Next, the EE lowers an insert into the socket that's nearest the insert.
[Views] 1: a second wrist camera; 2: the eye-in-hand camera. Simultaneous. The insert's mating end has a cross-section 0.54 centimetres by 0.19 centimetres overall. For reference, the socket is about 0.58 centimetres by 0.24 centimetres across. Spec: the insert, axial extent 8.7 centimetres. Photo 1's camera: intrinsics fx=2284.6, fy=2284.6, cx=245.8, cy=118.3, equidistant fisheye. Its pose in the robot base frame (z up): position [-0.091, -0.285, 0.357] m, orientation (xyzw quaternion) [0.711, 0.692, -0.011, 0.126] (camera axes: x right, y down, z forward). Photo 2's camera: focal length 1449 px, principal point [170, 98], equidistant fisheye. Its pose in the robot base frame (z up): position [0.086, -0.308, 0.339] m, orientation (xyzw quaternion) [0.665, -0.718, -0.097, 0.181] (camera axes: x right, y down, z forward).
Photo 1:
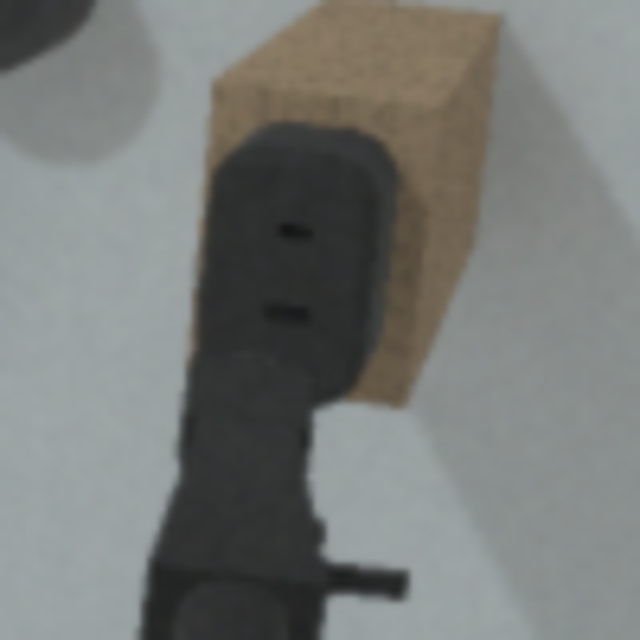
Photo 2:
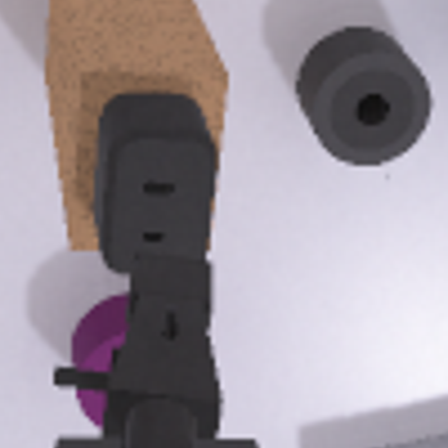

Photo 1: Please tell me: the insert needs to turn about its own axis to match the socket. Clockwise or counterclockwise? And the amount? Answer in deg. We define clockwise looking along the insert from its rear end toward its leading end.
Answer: Unclear from this view: somewhere between 25° clockwise and 8° counterclockwise. A closer look or another angle would help.

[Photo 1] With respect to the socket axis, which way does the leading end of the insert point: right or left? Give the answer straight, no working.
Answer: Left

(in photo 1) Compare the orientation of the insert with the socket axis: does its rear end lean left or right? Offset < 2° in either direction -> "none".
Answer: Right

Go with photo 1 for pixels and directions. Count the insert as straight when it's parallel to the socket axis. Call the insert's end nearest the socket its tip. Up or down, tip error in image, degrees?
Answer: Up 6°

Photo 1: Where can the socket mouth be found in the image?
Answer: [286, 315]

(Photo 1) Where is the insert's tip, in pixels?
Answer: [251, 362]

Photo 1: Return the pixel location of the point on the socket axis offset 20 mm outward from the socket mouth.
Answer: [253, 362]

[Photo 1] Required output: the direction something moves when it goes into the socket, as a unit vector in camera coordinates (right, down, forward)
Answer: [0.19, -0.16, 0.97]

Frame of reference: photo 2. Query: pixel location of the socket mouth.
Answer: [157, 188]

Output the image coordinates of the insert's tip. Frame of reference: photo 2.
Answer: [172, 259]

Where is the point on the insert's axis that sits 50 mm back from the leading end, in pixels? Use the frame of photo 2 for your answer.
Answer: [162, 404]

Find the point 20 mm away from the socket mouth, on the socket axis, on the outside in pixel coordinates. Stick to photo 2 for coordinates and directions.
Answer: [172, 241]

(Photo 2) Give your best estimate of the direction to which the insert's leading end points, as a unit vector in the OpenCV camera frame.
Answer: [0.03, -0.28, 0.96]

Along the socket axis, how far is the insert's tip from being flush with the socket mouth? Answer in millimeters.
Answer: 24.0 mm

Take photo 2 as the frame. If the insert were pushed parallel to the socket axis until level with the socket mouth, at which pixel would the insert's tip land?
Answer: [154, 194]

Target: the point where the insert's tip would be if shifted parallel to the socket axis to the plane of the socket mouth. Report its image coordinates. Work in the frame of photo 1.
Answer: [290, 305]
